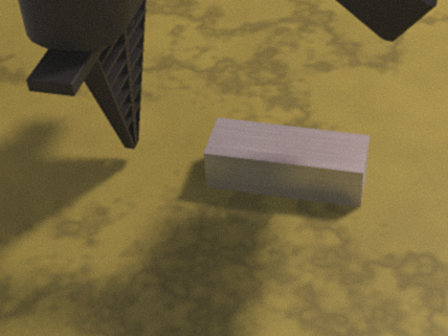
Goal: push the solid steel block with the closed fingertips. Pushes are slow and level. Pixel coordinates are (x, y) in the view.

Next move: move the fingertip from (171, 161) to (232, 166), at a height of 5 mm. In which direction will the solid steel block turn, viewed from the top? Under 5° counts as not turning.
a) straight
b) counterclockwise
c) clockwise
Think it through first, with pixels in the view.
In the view, it goes mostly right.
The center of mass is at (287, 161). Projected to the push's height, it's at (287, 170).
The push's line passes through the center of mass.
Pushing right, through the center of mass, slides it with almost no turn.
Answer: a
